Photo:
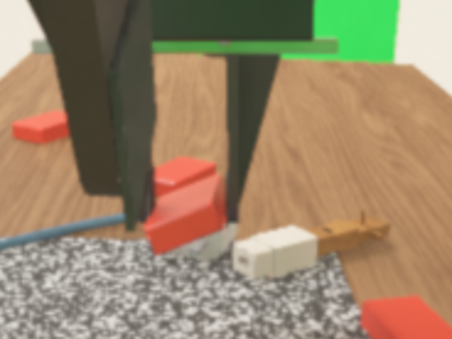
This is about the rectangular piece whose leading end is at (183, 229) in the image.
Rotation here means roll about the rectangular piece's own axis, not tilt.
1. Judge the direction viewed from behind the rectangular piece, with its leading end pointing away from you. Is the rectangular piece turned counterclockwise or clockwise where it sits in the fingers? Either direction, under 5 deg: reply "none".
Clockwise

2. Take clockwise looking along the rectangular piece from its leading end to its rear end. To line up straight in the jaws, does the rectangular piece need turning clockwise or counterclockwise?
Clockwise

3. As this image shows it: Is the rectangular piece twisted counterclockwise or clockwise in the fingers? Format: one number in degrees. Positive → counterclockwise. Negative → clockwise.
22
